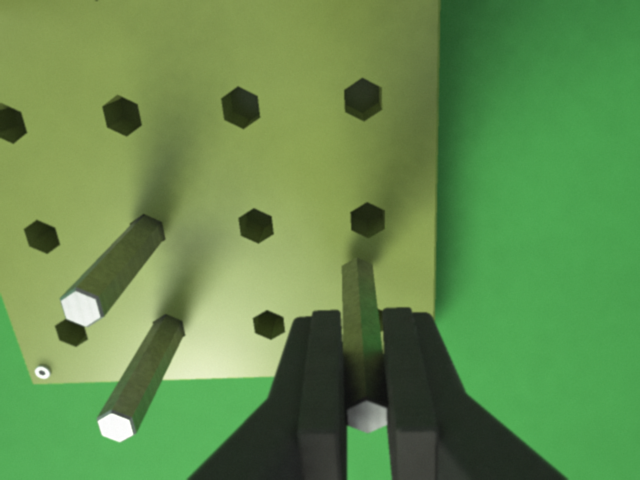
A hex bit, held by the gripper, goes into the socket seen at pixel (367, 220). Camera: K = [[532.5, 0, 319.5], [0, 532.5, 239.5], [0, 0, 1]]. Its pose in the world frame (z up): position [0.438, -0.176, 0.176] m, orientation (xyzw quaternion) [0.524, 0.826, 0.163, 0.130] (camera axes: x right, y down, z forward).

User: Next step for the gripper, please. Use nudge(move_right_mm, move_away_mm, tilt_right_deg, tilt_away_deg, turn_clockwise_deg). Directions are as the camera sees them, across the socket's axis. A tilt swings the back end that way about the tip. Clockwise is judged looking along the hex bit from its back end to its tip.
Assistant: nudge(3.6, -12.7, -1, -4, 0)

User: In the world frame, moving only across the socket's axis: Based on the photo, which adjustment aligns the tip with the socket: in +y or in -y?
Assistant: -y

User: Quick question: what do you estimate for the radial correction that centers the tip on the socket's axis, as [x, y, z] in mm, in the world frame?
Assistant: [-12.8, -3.3, 0.0]

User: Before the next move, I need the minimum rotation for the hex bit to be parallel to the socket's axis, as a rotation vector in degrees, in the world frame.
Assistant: [3, -3, 0]

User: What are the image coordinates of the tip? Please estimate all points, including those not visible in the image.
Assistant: (357, 271)

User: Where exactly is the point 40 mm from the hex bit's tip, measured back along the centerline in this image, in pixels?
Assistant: (364, 381)

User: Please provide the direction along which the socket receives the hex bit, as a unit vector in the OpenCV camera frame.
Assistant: [0.04, -0.41, 0.91]

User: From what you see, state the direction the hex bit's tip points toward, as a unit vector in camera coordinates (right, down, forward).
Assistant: [0.03, -0.47, 0.88]

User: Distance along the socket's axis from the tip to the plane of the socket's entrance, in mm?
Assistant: 3 mm

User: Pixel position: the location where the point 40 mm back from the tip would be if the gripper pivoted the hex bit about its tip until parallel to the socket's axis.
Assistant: (361, 369)

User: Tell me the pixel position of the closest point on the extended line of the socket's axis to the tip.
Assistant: (368, 224)

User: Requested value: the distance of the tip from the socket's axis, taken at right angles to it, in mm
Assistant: 13 mm
